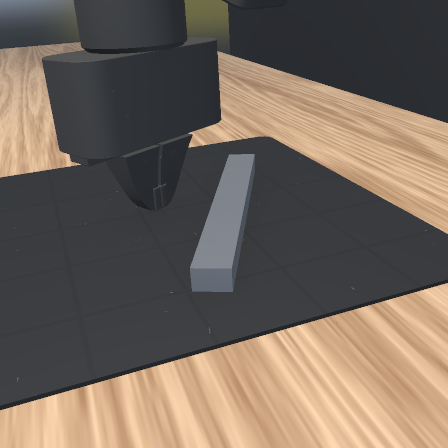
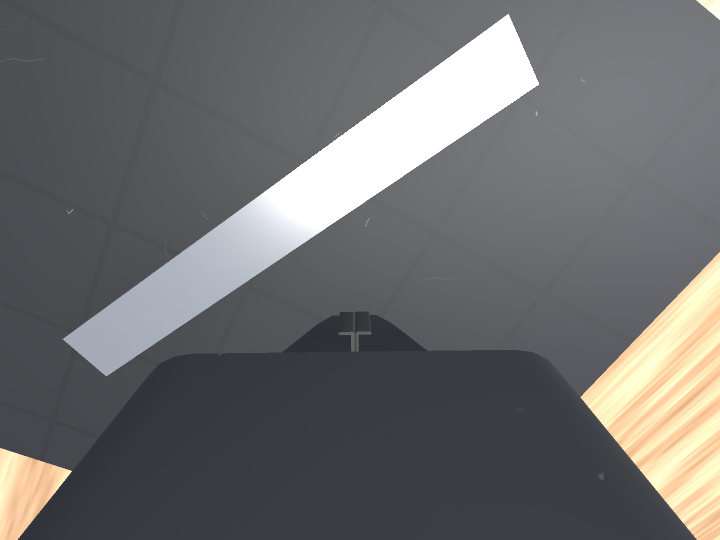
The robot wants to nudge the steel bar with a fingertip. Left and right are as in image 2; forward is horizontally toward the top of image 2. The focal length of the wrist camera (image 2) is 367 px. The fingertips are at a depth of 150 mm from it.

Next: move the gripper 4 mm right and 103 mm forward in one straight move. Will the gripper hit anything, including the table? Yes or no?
Yes

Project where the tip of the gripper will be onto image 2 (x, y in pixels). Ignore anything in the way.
(367, 36)
